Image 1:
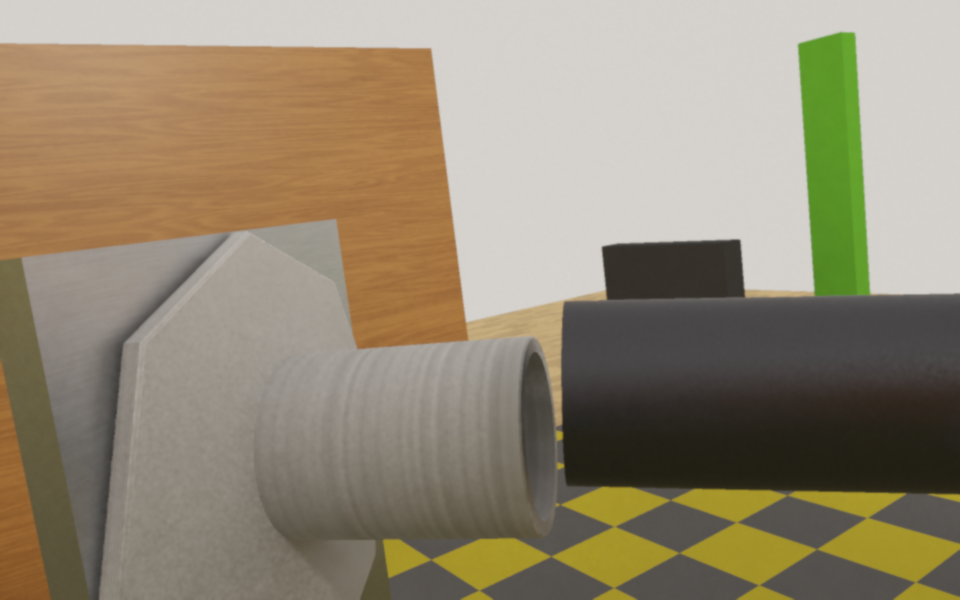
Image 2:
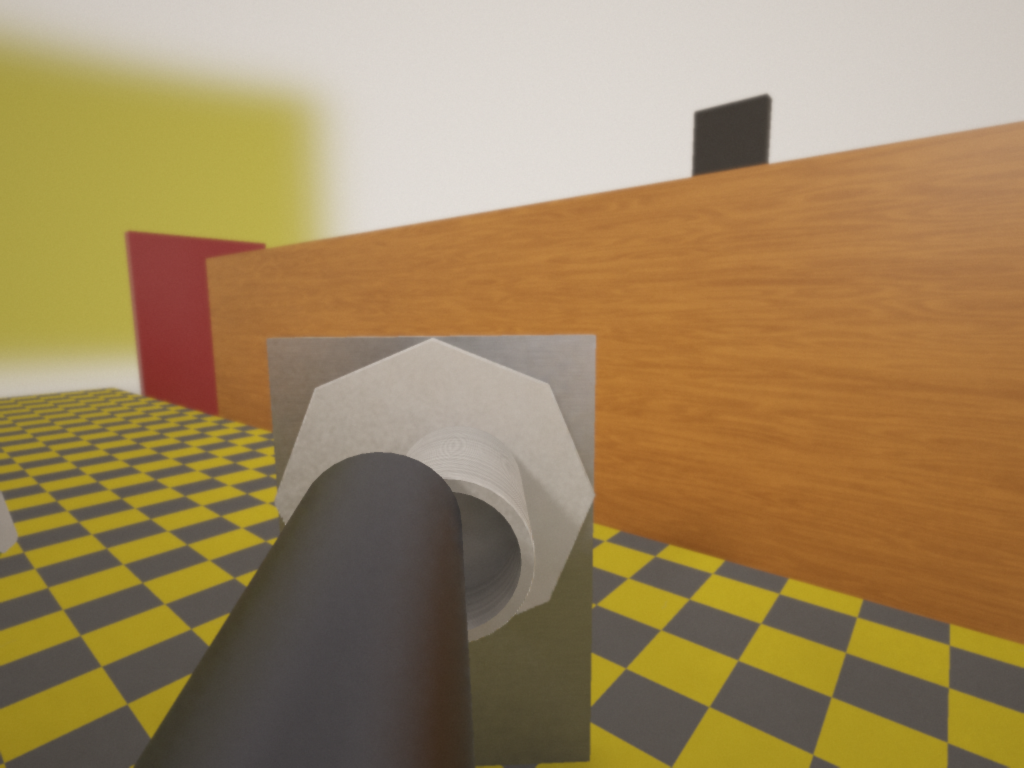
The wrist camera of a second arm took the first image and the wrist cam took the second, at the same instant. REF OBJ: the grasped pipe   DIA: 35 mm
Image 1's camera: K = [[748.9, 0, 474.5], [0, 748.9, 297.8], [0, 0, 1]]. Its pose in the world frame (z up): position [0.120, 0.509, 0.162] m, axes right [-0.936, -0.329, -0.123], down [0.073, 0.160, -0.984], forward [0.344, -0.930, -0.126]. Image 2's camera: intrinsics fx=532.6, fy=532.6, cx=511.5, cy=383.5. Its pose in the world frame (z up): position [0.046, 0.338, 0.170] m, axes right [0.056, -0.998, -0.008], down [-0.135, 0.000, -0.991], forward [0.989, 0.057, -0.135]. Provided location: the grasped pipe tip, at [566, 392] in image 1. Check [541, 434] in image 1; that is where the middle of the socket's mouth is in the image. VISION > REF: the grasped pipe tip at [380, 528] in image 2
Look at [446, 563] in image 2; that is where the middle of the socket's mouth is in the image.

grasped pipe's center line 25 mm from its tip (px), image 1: [701, 392]
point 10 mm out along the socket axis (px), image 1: [588, 432]
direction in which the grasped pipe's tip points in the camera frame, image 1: [-0.99, 0.02, 0.17]
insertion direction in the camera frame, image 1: [-0.96, 0.09, 0.25]
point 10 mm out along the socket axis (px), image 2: [443, 585]
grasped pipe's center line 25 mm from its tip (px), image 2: [362, 598]
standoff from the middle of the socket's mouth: 8.3 mm
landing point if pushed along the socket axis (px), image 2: [387, 514]
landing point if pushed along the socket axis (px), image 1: [523, 394]

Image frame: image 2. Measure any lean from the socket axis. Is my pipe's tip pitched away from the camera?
No.

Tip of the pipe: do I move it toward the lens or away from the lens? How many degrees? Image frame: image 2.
Away from the lens, 3.1°

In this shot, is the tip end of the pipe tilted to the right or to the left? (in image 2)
It's tilted to the left.

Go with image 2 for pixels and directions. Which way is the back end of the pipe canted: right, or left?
It's canted right.

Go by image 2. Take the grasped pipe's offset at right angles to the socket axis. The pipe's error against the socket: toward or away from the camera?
Toward

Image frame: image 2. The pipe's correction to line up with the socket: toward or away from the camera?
Away

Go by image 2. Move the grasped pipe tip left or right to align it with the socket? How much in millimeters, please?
16.6 mm right

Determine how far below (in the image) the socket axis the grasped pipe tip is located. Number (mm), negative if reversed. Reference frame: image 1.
-8.2

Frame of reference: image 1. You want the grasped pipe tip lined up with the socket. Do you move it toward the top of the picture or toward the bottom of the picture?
down
